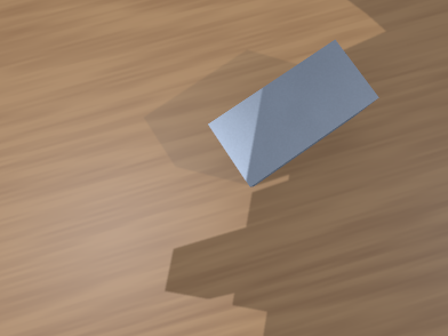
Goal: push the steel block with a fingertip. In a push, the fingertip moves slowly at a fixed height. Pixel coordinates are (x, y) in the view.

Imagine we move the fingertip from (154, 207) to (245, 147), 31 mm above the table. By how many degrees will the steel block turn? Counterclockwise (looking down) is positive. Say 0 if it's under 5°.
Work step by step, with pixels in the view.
In the view, it goes mostly right.
The center of mass is at (290, 120). Projected to the push's height, it's at (292, 116).
The push's line passes through the center of mass.
Pushing right, through the center of mass, slides it with almost no turn.
Answer: 0
